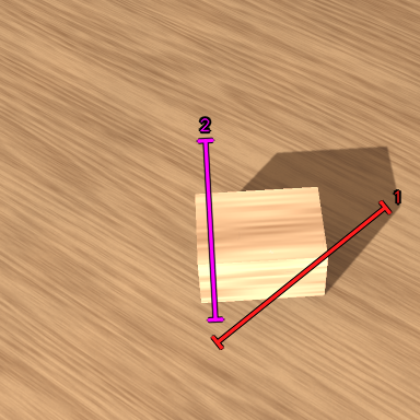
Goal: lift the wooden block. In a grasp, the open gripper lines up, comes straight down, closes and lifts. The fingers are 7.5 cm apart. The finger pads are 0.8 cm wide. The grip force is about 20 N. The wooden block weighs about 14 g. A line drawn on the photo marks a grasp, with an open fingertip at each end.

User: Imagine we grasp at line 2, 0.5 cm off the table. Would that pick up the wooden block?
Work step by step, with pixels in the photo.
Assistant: Open fingertips: (205, 140) and (215, 319)
Way in: clear.
The fingers overlap it by 1.7 cm from their tips.
Width at the pads: 2.9 cm
Once gripped, the pads press on it about 5° from head-on.
Weight: about 14 g
Center of mass: (259, 244), 1.6 cm horizontally from the middle of where it's gripped
The pads can hold that.
Answer: Yes.
